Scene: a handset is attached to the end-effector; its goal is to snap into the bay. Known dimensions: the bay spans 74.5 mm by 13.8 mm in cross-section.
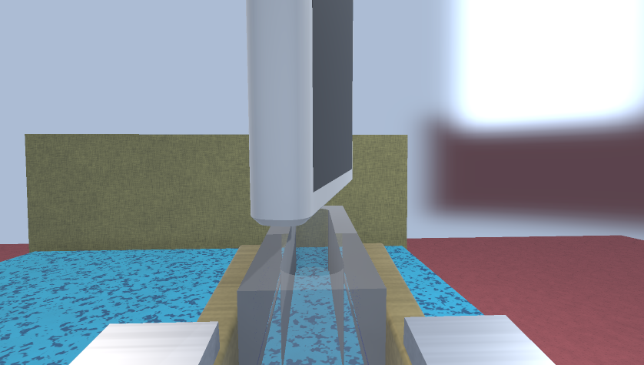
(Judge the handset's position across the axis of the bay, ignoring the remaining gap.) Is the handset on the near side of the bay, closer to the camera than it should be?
Yes
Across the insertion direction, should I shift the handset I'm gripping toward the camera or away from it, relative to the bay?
I should shift it away from the camera.
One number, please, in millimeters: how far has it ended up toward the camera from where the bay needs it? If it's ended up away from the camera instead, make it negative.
+16.2 mm
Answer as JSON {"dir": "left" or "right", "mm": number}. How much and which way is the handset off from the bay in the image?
{"dir": "right", "mm": 2.1}
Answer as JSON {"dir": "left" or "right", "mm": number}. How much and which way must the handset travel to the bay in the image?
{"dir": "left", "mm": 2.1}
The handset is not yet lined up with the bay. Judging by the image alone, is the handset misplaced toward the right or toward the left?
Toward the right
